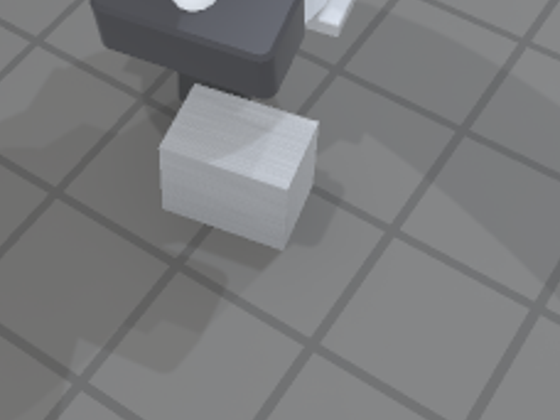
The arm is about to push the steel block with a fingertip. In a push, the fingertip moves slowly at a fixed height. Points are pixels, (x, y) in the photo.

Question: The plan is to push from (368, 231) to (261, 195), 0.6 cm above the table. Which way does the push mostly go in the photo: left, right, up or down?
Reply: left

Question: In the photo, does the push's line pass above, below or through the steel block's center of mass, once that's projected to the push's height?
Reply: Through it

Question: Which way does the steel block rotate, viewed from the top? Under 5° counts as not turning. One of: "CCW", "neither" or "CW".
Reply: neither
